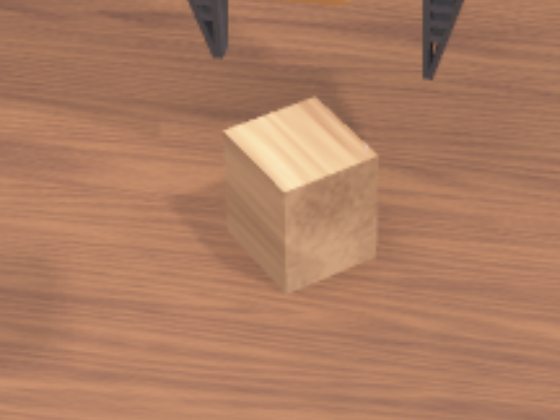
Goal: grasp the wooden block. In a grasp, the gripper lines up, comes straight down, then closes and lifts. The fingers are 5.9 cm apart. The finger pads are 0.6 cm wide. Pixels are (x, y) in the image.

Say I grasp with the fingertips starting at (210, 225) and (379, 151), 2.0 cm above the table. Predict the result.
It's held firmly, and lifts cleanly.
